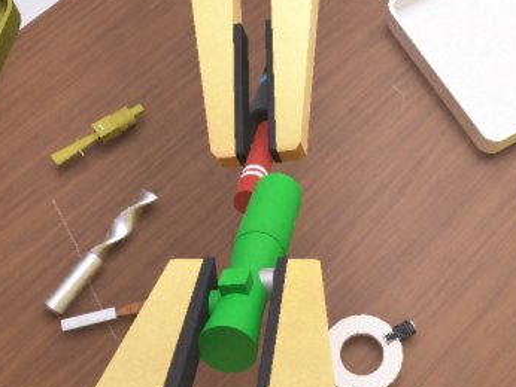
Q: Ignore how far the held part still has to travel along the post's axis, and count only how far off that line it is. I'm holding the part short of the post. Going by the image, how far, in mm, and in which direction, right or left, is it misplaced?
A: 6 mm, right
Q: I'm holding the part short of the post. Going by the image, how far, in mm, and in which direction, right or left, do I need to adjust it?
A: 6 mm, left
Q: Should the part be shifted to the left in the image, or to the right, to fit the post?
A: It should be shifted to the left.
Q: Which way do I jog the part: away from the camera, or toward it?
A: away
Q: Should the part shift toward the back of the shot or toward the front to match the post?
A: Toward the back
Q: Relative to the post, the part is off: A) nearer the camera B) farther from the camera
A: A
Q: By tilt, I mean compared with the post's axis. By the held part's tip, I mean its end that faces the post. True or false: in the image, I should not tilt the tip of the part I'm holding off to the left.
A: False
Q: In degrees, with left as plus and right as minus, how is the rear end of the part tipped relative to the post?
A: +2°
